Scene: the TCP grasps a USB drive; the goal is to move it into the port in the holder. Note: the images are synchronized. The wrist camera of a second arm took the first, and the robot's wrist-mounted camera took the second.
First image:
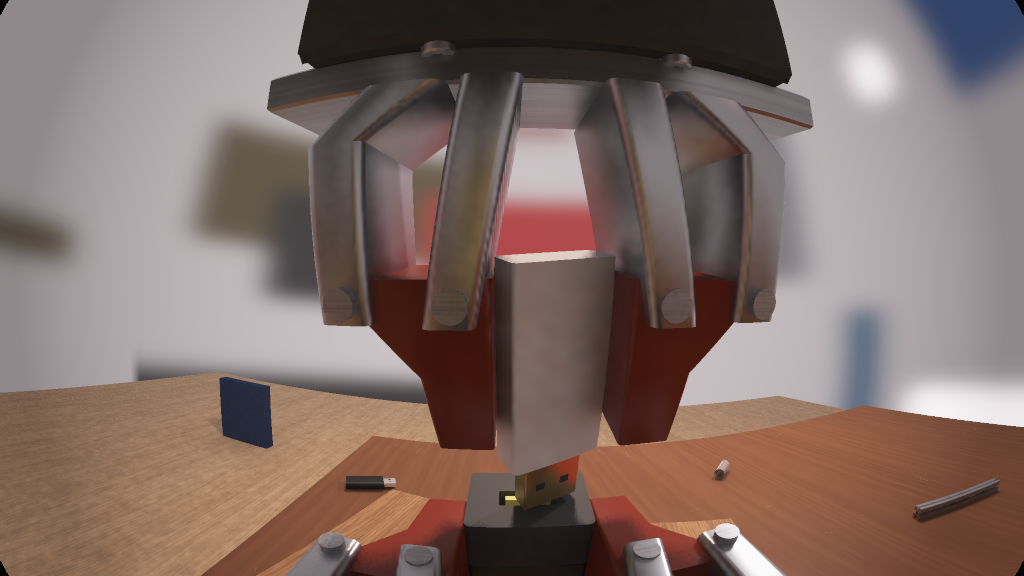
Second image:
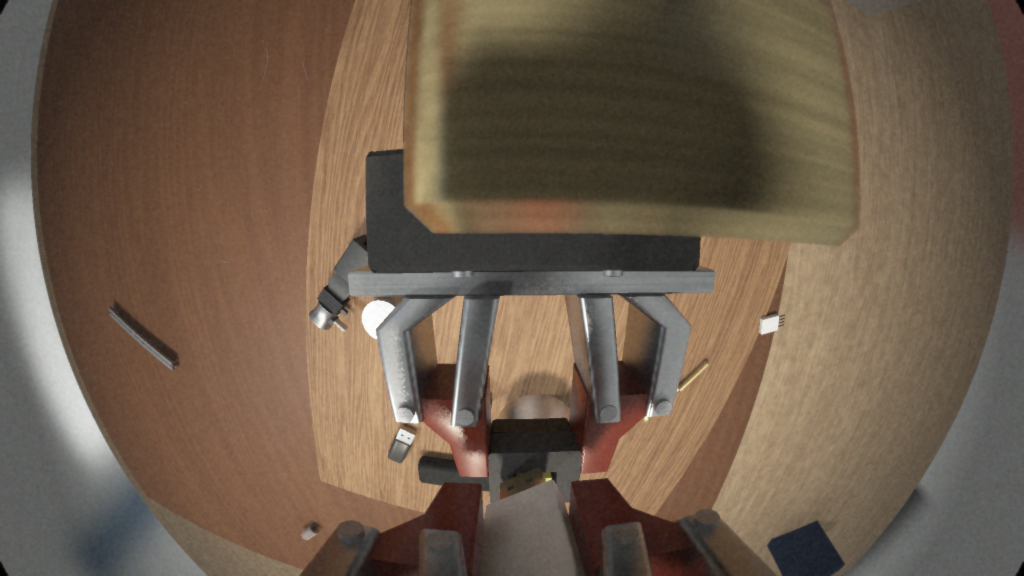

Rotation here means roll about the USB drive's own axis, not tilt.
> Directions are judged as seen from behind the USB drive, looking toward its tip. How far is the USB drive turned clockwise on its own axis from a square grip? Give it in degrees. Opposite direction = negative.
-25
